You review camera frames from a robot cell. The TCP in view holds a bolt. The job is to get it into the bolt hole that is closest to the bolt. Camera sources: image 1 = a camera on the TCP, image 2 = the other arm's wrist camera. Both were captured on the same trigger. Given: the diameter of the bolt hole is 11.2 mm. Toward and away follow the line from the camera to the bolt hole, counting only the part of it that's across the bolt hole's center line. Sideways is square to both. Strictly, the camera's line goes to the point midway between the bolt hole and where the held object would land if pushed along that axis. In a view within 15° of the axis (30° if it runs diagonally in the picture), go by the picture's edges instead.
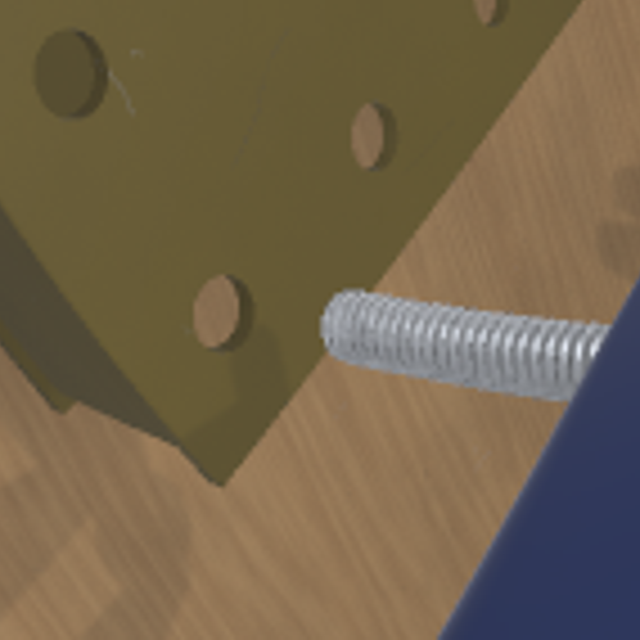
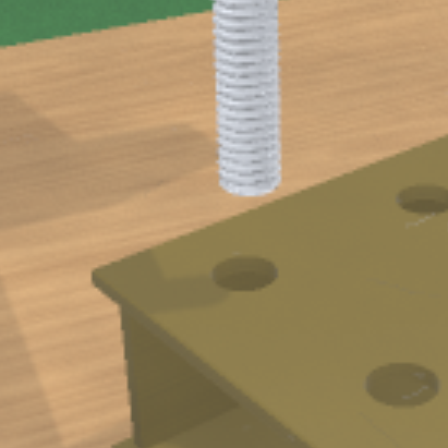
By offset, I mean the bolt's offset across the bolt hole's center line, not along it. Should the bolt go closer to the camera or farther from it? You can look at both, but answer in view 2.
Farther
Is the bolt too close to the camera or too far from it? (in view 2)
Too close
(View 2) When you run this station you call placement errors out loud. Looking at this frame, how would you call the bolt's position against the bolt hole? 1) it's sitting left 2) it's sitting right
2
